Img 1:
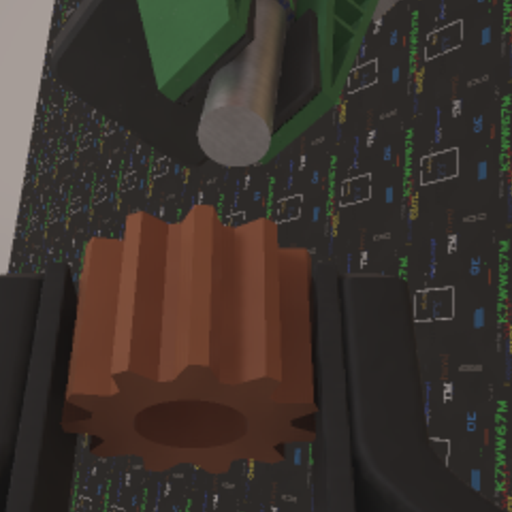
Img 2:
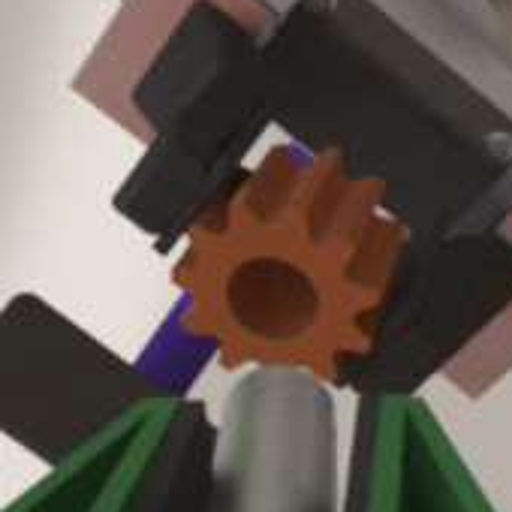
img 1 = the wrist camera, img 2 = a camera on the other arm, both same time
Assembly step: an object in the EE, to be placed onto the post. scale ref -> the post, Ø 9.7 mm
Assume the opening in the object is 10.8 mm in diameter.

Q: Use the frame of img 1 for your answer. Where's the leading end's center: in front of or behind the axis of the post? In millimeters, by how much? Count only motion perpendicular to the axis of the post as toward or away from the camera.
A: 2.3 mm in front
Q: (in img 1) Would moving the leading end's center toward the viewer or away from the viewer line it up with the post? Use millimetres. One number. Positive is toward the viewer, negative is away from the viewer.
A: -2.3
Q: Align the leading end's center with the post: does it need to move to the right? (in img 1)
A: yes
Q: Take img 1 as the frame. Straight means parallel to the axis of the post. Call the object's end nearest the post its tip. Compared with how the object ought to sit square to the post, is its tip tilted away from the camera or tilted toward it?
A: Toward it
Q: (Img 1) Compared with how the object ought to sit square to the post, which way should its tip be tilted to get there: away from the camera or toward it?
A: Away from the camera
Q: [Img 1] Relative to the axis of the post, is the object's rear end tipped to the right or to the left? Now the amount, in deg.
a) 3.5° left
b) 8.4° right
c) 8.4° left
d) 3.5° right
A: b
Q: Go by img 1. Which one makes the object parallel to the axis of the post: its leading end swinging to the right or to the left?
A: right
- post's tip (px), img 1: (233, 136)
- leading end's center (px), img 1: (197, 274)
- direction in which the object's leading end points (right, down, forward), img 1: [0.00, -0.77, 0.64]
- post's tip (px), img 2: (279, 416)
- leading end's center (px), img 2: (272, 299)
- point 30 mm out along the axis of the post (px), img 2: (288, 284)
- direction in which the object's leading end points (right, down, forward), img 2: [-0.21, 0.49, -0.85]
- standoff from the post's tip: 29.7 mm
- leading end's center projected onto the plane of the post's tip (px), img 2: (258, 432)
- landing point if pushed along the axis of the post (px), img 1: (230, 121)
